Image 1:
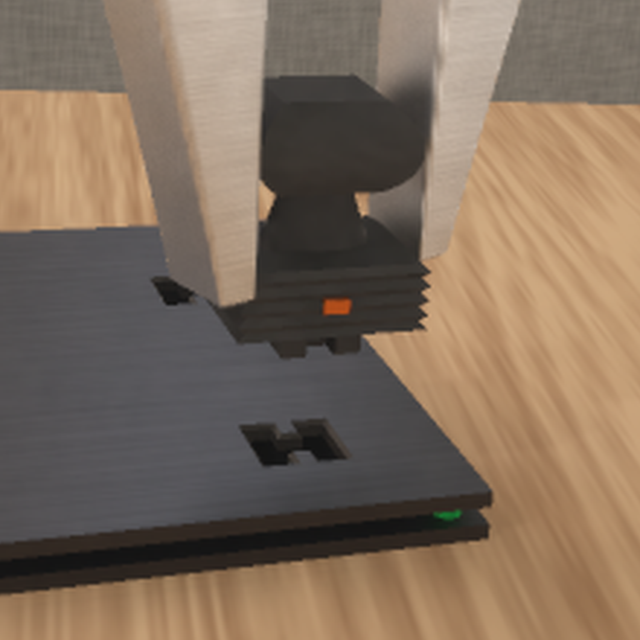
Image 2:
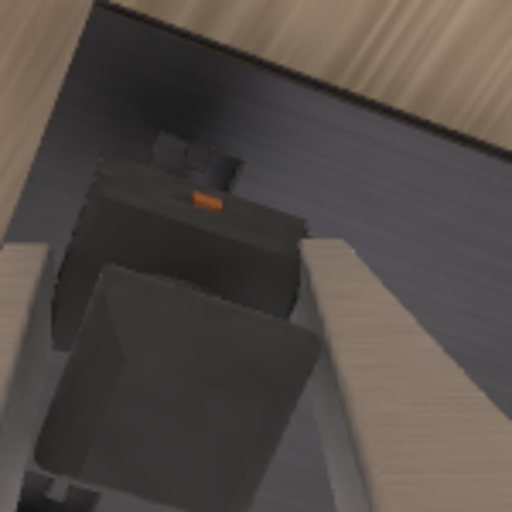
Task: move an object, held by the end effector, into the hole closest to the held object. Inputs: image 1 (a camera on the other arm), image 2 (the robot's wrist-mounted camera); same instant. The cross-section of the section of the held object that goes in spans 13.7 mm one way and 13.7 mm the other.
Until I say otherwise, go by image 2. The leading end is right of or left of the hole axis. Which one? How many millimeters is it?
left, 2.0 mm

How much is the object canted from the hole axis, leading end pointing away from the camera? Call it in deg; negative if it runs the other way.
0

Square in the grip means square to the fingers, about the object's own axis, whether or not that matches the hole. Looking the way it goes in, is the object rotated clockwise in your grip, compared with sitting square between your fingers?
Yes
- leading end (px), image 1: [307, 340]
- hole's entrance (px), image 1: [295, 441]
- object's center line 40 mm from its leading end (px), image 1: [320, 102]
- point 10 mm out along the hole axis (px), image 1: [298, 387]
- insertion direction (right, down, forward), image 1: [-0.07, 0.90, 0.43]
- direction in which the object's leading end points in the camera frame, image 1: [-0.07, 0.90, 0.43]
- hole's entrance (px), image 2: [187, 185]
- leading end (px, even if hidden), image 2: [175, 241]
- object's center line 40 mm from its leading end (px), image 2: [175, 427]
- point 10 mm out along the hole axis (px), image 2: [187, 213]
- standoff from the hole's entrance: 17.8 mm
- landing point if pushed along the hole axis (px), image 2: [175, 189]
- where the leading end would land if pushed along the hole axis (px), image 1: [302, 437]
